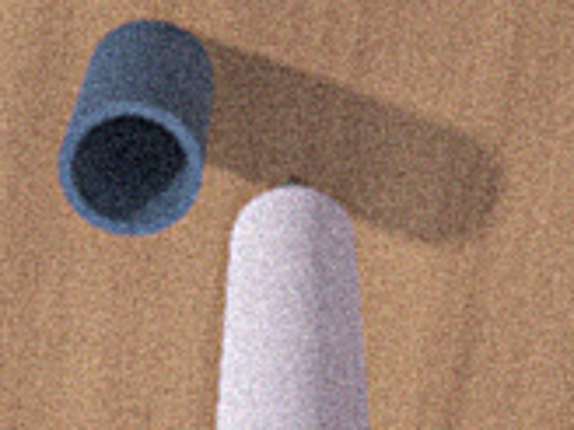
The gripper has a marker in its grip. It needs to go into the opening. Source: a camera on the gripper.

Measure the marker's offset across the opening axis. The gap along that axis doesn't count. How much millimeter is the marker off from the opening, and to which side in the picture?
20.7 mm to the right
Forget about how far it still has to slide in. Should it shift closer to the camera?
No
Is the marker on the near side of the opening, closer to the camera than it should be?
Yes
